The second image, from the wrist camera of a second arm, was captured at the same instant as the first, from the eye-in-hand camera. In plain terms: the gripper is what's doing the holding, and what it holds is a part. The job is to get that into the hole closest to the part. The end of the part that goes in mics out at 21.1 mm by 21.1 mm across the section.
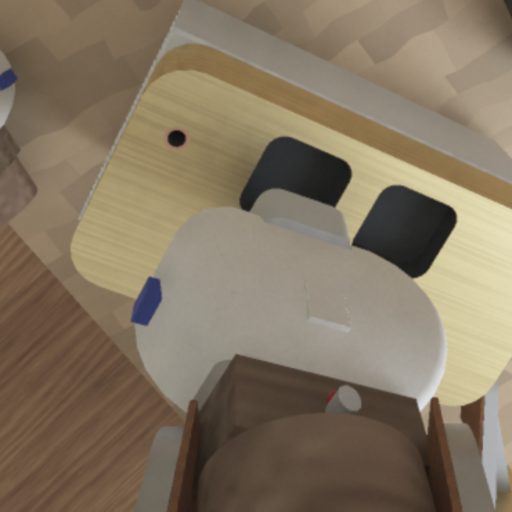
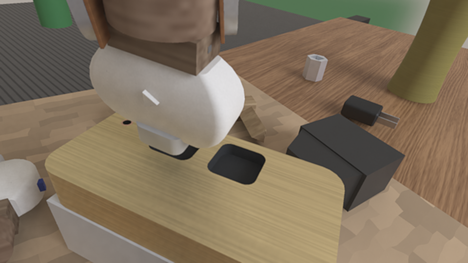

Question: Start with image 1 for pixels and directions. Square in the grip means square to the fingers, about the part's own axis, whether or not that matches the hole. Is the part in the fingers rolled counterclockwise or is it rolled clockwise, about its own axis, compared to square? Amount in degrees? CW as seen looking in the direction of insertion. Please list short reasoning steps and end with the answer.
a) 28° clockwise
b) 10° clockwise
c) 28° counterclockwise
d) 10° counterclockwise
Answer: Across its tip, its midline runs from (246, 218) to (326, 244)
Square in the fingers, that would run from (242, 235) to (331, 227)
So it's rolled about 28° clockwise
Answer: a
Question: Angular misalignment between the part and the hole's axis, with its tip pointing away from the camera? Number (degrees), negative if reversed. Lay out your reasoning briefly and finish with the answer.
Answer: If it were straight, the part would be seen about 34° from end-on
It's seen about 43° from end-on
Its rear end leans 43 - 34 = 9° away from the camera, so its tip points toward the camera
Answer: -9
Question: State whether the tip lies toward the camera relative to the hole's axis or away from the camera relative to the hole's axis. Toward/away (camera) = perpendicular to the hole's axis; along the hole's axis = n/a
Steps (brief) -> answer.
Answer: Image 1: tip at (287, 231), hole at (296, 187)
Image 2: tip at (170, 133), hole at (178, 141)
Let g be the gap along the axis, d the offset away from image 1's camera, and s the offset to the right in image 1
s ≈ -3.4 mm
In image 1 it looks 8.9 mm out along the axis: 0.51 g + 0.86 d + 0.02 s = 8.9
In image 2 it looks 3.4 mm out along the axis: 0.79 g - 0.62 d + 0.01 s = 3.4
Solving: g = 8.6 mm, d = 5.4 mm
Answer: Away
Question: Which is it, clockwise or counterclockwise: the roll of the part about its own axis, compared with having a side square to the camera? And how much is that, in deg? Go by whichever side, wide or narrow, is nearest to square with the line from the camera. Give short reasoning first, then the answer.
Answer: Across its tip, its midline runs from (246, 218) to (326, 244)
Square to the camera, that would run from (242, 237) to (331, 225)
So it's rolled about 32° clockwise
Answer: Clockwise, 32°
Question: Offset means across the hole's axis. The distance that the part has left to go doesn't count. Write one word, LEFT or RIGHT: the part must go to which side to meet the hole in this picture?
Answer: RIGHT
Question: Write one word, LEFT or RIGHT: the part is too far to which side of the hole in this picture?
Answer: LEFT
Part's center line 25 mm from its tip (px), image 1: (297, 328)
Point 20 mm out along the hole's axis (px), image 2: (177, 104)
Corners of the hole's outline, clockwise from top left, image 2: (144, 146), (172, 123), (210, 136), (186, 162)
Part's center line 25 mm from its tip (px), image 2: (167, 87)
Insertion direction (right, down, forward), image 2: [-0.10, 0.81, 0.58]
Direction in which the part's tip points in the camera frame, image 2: [-0.11, 0.71, 0.70]
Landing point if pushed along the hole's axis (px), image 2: (171, 148)
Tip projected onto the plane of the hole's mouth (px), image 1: (284, 210)
